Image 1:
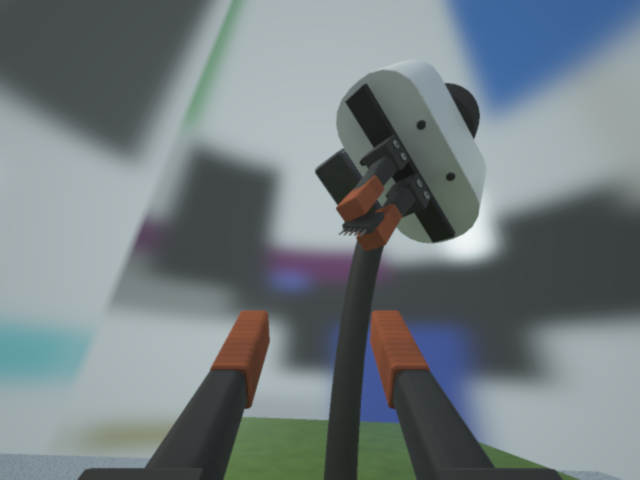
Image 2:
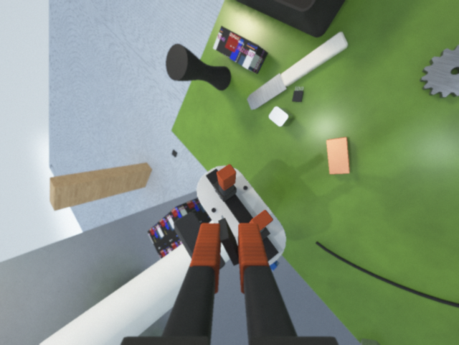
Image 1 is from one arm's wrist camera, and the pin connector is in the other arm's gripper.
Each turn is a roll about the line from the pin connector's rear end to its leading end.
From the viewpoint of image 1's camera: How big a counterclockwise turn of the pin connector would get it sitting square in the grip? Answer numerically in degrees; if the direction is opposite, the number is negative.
23
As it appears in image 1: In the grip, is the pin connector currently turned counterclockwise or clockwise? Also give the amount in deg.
Clockwise, 23 degrees
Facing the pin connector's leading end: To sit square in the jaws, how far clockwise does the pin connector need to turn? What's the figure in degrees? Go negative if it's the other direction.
-23
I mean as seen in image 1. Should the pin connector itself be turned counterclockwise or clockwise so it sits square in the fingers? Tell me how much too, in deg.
Counterclockwise, 23 degrees
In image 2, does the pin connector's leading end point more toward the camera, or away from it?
Away
